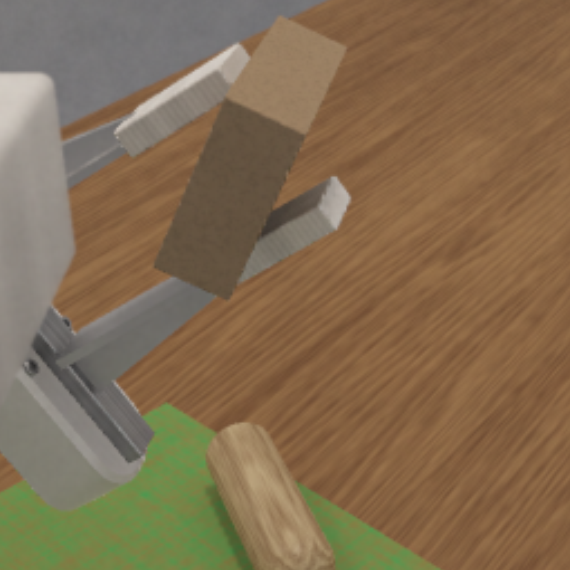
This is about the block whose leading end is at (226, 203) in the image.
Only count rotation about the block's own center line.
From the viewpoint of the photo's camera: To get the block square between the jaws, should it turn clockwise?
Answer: yes

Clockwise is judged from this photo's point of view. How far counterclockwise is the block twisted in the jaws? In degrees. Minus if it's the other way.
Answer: 31

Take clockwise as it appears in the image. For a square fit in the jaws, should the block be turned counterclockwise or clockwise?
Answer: clockwise

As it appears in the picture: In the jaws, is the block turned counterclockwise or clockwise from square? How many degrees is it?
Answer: 31 deg counterclockwise
